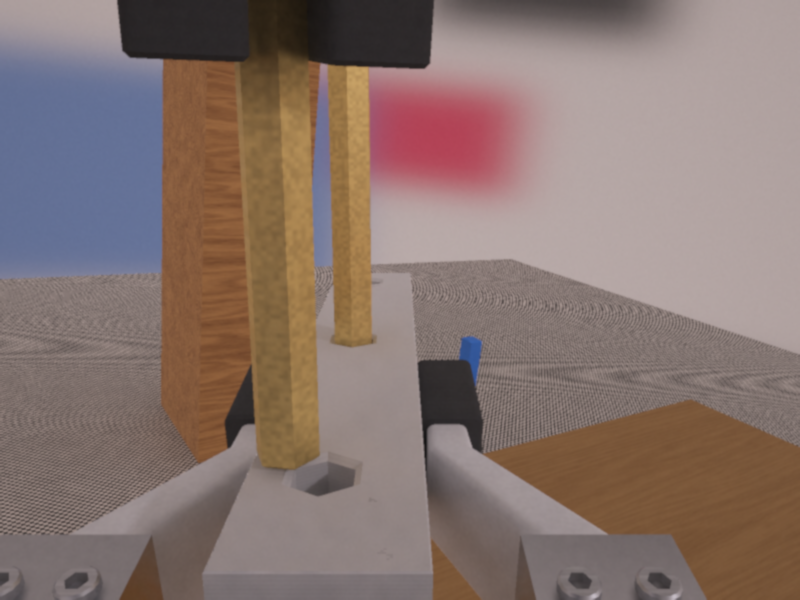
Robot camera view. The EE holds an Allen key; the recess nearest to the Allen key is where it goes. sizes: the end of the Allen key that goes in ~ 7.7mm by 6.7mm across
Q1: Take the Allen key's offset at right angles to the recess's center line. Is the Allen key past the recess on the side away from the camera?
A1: Yes

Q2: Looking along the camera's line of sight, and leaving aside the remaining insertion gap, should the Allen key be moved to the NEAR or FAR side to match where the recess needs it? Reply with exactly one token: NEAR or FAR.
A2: NEAR

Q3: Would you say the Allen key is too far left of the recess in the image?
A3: Yes

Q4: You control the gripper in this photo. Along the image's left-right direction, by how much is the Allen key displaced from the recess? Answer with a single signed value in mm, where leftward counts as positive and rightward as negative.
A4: +3.9 mm

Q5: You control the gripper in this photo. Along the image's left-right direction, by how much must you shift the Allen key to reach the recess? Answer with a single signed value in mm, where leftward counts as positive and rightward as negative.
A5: -3.9 mm

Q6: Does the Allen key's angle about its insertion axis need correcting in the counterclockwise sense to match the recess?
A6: No.

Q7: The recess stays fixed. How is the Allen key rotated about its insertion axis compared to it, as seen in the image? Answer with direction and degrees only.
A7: counterclockwise 21 degrees

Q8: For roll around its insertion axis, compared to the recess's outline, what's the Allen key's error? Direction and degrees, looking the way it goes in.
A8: Counterclockwise 21°
